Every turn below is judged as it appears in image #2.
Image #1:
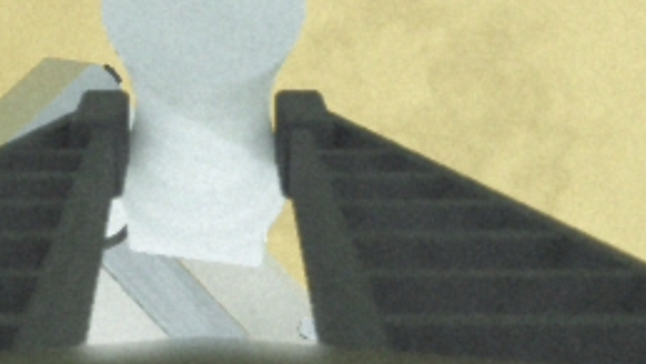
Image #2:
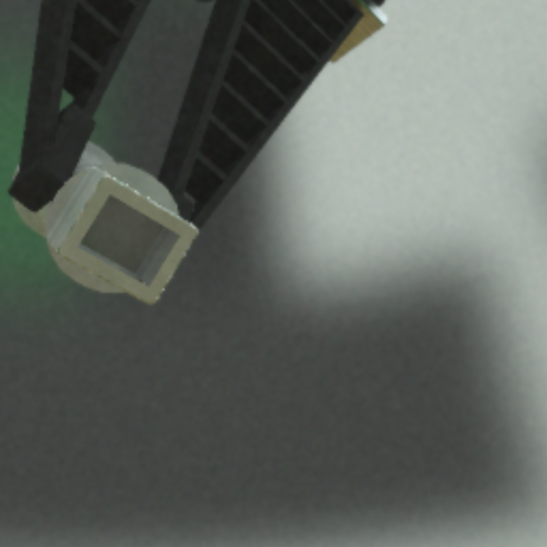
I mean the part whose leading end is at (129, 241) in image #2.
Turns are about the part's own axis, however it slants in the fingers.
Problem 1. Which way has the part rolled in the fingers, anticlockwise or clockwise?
anticlockwise
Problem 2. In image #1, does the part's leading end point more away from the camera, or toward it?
away
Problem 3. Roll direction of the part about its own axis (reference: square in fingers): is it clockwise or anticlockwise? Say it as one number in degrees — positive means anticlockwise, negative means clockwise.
8
